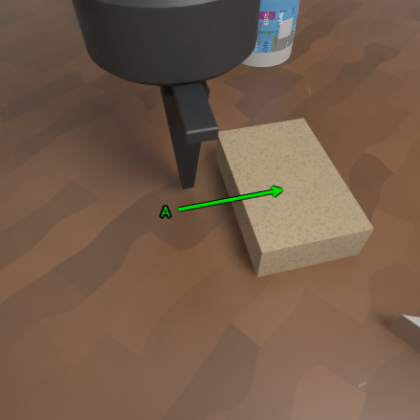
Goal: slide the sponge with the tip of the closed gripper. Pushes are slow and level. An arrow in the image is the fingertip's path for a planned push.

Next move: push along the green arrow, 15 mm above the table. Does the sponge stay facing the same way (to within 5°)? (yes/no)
yes
